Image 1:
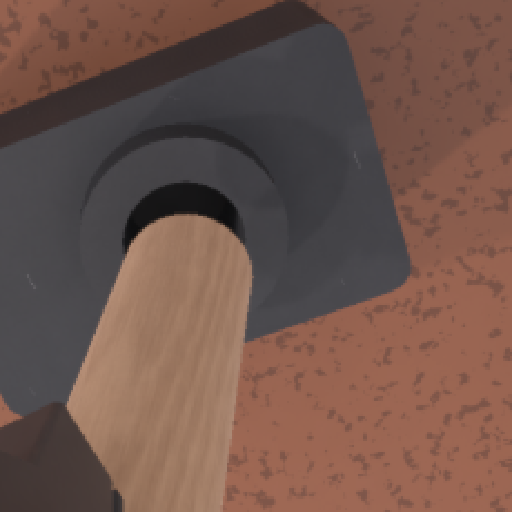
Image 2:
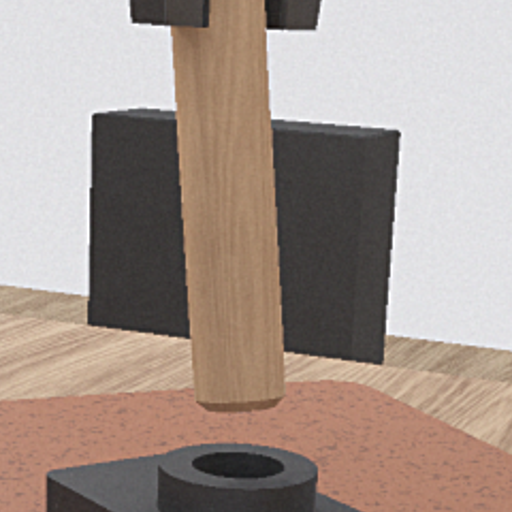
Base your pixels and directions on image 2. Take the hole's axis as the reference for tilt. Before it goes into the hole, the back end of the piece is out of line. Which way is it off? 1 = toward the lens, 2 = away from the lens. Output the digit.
2

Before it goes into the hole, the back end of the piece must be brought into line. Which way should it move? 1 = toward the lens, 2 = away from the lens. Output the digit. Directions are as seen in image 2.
1

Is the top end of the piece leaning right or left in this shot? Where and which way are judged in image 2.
Left.

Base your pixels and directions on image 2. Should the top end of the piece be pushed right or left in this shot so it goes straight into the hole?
Right.

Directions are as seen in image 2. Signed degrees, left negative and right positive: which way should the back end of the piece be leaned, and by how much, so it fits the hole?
+6°
